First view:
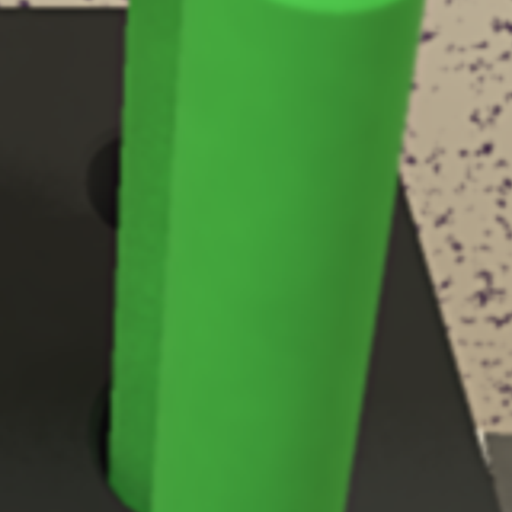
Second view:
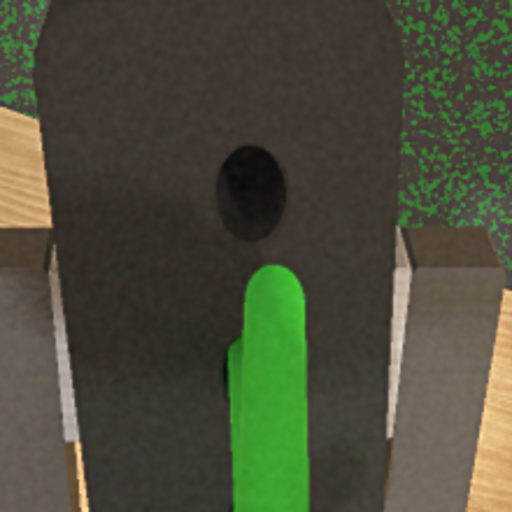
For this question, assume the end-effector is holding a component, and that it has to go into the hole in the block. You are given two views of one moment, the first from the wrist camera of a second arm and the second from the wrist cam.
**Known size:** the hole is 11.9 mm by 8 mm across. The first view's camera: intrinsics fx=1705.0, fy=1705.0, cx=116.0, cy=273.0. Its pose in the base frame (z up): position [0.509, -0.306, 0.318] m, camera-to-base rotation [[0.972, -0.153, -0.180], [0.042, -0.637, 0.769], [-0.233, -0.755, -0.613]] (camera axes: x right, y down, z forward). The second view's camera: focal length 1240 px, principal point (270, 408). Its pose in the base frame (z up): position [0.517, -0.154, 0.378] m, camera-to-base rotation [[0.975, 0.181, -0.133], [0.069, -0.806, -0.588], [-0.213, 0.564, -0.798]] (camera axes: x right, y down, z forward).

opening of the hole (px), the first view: (147, 177)
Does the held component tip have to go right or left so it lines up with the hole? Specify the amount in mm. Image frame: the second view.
left, 1.5 mm
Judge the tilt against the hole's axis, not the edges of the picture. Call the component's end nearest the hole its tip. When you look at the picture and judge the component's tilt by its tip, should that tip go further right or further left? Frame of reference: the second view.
The tip should go further left.
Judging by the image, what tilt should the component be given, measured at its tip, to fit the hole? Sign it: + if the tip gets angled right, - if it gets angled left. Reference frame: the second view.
-4°
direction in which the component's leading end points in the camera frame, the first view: [0.03, 0.71, 0.70]
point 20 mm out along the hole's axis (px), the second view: (258, 284)
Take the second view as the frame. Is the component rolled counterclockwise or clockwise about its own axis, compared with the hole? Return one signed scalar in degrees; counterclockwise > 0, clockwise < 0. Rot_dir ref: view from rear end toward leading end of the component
2
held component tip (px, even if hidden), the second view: (274, 302)
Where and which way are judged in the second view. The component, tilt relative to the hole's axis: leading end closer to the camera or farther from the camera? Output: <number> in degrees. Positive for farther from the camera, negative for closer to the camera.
-6
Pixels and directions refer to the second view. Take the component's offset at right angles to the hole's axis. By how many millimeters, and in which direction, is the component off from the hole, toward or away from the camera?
8.3 mm away from the camera
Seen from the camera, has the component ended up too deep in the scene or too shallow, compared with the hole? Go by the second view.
Too deep
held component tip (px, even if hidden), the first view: (198, 123)
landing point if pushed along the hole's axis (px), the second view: (270, 260)
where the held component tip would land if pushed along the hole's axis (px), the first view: (188, 254)
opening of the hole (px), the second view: (250, 197)
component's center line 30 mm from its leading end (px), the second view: (272, 496)
